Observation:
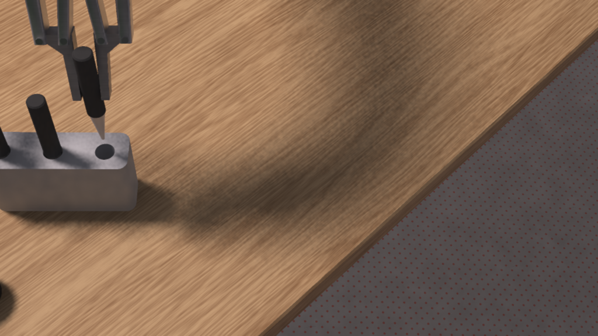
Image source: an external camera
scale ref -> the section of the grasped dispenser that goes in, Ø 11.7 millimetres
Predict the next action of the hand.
It's lined up and straight, so guide it straight in.
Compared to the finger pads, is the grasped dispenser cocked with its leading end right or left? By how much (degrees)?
0°
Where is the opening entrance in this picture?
(104, 151)
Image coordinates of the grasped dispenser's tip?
(103, 138)
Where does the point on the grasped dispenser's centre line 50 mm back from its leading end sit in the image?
(92, 95)
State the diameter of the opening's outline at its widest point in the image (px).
20 px
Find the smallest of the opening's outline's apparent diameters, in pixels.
16 px
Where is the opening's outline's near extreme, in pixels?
(106, 159)
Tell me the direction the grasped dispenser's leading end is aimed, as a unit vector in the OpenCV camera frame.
[-0.07, 0.56, 0.83]
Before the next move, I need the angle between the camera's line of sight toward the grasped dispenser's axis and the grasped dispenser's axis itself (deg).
37°
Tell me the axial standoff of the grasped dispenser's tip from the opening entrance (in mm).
15 mm
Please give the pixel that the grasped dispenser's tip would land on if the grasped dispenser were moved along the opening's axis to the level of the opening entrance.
(106, 150)
